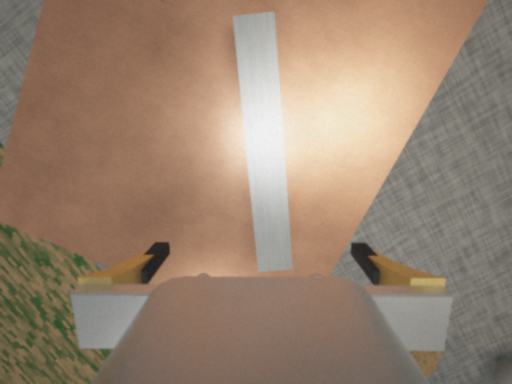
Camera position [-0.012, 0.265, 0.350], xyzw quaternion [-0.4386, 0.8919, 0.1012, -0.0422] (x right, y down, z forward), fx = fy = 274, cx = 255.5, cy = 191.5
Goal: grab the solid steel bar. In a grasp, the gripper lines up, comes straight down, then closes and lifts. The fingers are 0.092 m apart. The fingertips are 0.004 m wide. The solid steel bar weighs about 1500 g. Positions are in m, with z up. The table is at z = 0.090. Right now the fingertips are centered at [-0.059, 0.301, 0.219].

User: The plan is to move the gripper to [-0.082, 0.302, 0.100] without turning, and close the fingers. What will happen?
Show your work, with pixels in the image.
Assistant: Open fingertips: [225, 215] and [322, 215]
Their height above the table: 0.010 m
Way in: clear.
The fingers overlap it by 0.017 m from their tips.
Width at the pads: 0.032 m
Once gripped, the pads press on it about 5° from head-on.
Weight: about 1500 g
Center of mass: [265, 153], 0.059 m horizontally from the middle of where it's gripped
That's more twist than the pads can resist.
Answer: It swings in the fingers, since they grip too far from its center of mass.

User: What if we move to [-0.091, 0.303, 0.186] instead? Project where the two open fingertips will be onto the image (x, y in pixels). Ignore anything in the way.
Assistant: [216, 265] and [358, 266]

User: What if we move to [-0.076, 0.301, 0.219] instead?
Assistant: [192, 272] and [369, 273]

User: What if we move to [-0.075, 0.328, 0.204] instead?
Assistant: [162, 283] and [318, 284]

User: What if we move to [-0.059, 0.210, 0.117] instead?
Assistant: [291, 134] and [403, 134]
